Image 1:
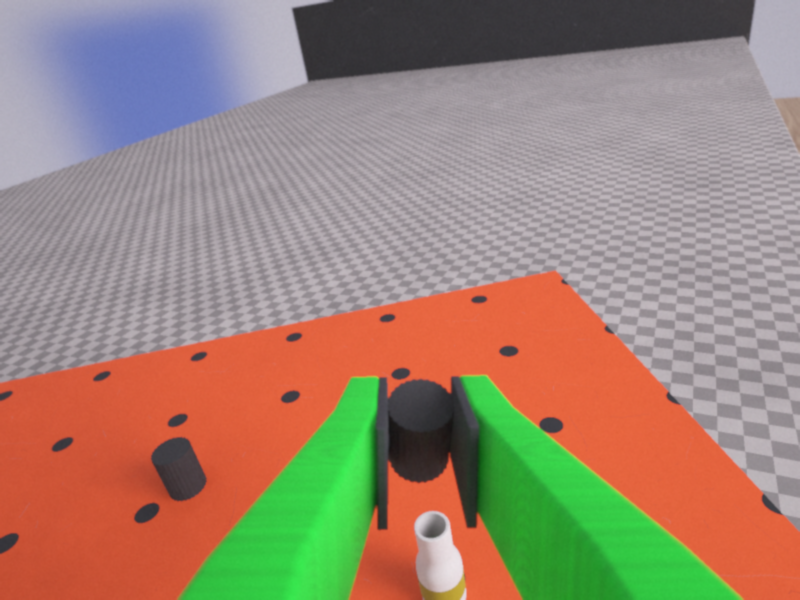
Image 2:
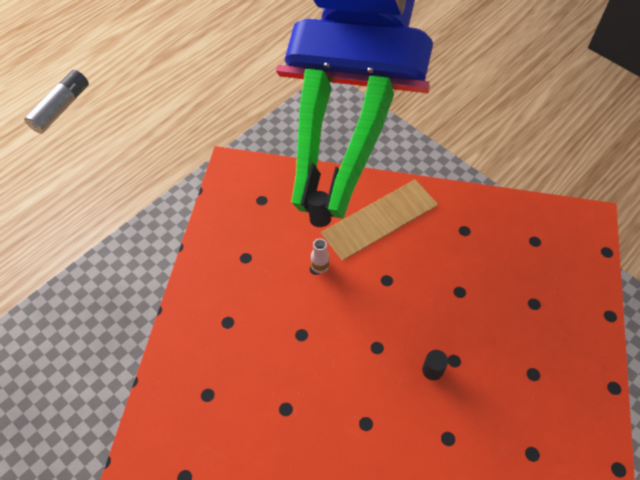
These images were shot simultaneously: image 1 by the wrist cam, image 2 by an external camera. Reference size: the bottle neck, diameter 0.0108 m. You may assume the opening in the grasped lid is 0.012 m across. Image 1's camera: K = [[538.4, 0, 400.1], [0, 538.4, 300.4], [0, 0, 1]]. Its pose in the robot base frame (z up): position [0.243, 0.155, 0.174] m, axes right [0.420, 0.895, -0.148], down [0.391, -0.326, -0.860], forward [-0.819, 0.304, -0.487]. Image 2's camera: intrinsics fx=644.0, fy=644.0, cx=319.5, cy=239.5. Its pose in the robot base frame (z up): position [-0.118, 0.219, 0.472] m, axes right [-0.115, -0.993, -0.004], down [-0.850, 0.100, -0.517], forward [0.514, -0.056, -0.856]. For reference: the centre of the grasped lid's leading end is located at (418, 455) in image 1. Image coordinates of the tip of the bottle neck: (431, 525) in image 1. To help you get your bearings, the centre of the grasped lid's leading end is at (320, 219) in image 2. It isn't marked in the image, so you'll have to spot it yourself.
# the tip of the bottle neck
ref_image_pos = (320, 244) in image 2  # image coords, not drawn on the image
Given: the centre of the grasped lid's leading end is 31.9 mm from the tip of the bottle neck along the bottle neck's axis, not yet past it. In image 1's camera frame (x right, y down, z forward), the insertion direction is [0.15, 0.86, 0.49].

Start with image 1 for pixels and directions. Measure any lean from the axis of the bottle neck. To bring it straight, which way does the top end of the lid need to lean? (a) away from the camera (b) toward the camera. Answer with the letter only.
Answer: a
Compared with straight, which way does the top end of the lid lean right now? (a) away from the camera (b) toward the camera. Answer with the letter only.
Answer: b
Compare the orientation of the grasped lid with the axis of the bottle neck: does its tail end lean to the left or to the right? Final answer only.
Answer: Right
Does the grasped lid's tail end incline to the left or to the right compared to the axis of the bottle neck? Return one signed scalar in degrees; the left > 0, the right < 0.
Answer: -7
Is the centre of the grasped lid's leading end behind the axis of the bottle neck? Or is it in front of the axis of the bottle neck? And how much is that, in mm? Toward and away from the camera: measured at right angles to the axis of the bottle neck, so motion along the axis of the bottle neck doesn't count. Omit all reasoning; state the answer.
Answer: In front, 2.4 mm
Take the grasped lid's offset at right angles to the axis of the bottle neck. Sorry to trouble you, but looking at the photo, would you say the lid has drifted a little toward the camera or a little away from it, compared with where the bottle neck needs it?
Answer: toward
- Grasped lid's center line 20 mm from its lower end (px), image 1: (420, 409)
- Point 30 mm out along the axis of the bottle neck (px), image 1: (418, 454)
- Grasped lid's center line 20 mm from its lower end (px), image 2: (318, 200)
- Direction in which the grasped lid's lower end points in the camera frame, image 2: [0.08, 0.70, 0.71]
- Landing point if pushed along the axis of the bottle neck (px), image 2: (320, 241)
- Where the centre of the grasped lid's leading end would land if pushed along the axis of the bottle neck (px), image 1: (432, 532)
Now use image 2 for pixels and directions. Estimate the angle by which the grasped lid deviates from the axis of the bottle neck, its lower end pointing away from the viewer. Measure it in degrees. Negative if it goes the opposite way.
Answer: -13
